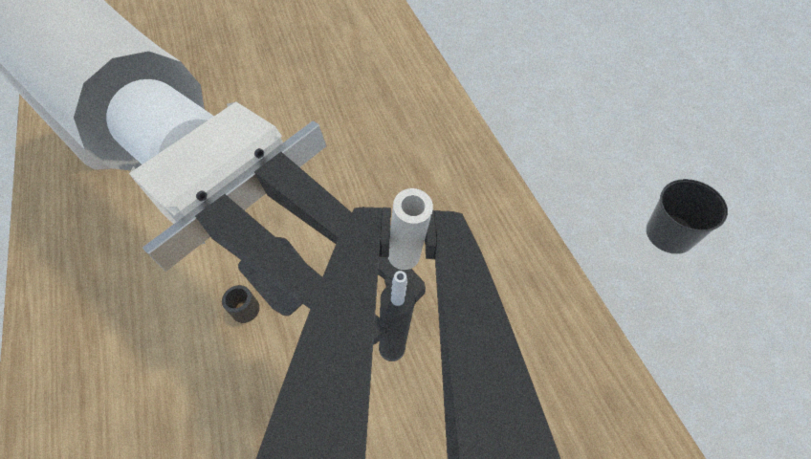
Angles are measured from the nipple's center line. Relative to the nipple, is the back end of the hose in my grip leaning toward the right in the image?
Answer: Yes

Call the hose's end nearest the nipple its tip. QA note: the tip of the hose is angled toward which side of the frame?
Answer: Left

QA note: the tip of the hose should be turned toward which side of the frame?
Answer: Right

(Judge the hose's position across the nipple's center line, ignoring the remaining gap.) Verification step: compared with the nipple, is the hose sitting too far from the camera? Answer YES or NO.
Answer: NO

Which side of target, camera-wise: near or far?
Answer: Near.
